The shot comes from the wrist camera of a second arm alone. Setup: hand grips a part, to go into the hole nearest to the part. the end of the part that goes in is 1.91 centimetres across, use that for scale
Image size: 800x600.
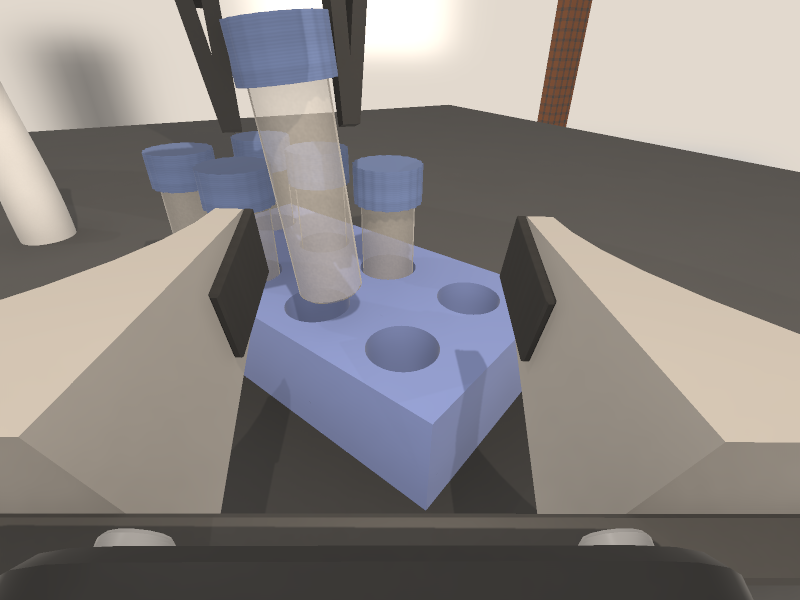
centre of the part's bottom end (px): (331, 289)
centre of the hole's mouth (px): (317, 304)
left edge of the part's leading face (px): (303, 294)
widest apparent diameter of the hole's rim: 66 px
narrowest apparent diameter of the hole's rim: 34 px
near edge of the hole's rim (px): (318, 322)
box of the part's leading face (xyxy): [303, 275, 359, 303]
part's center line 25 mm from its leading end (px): (315, 210)
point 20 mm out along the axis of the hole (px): (311, 247)
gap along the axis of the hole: 8.6 mm
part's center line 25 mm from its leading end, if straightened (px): (324, 210)
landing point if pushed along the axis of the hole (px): (333, 312)
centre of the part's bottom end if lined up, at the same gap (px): (315, 280)

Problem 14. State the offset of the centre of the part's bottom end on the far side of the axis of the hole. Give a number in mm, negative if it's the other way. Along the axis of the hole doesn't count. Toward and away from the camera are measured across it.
-6.1

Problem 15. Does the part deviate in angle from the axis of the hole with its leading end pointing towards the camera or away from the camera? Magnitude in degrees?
1 deg towards

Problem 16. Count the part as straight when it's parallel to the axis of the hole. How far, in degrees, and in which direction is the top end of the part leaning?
6° to the left

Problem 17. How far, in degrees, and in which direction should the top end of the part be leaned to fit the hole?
6° to the right
